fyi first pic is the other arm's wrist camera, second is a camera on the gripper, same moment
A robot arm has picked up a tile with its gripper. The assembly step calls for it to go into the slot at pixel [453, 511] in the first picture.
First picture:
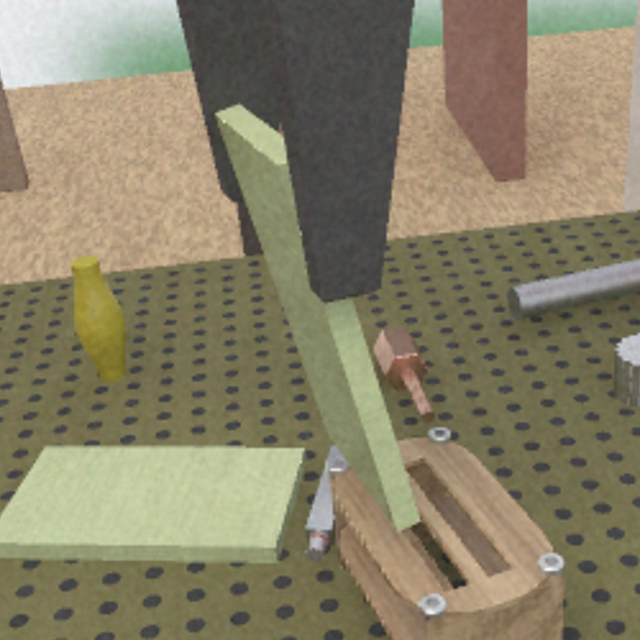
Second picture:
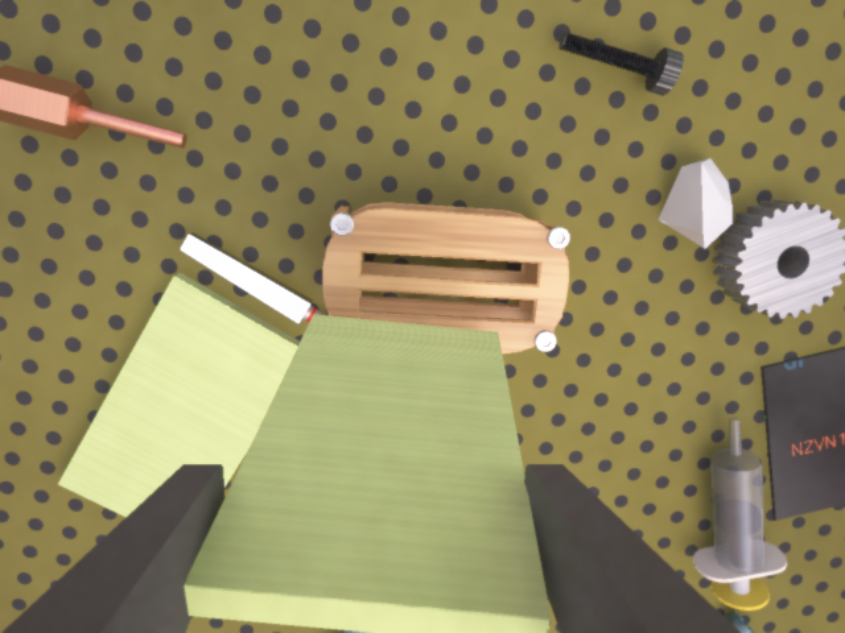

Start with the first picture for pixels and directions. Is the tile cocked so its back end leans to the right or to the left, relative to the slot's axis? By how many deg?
Left, 11°
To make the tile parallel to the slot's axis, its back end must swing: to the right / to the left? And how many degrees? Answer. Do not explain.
Right, 11°
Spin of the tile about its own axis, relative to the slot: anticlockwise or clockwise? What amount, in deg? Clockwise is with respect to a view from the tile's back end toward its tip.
Clockwise, 1°
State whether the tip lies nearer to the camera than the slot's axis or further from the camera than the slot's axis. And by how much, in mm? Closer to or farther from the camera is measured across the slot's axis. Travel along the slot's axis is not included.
Further, 5.4 mm
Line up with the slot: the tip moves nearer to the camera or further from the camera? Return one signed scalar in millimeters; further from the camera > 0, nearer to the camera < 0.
-5.4
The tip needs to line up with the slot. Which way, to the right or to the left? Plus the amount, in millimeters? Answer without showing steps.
Right, 21.8 mm
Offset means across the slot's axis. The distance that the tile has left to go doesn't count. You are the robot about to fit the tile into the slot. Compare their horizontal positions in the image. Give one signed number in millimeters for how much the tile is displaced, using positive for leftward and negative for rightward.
+21.8 mm
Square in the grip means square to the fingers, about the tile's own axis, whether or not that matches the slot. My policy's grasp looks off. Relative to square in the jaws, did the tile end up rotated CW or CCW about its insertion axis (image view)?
CW
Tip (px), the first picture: [371, 475]
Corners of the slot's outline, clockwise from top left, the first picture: [401, 462], [422, 456], [513, 566], [489, 575]
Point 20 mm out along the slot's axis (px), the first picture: [451, 451]
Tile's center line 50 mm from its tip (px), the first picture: [318, 317]
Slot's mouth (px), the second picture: [450, 269]
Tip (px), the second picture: [405, 332]
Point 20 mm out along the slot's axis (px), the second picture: [457, 282]
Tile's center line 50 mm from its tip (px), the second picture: [391, 431]
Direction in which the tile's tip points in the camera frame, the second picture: [0.03, -0.42, 0.91]
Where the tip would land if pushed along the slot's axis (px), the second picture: [404, 323]
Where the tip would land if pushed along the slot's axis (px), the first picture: [373, 503]
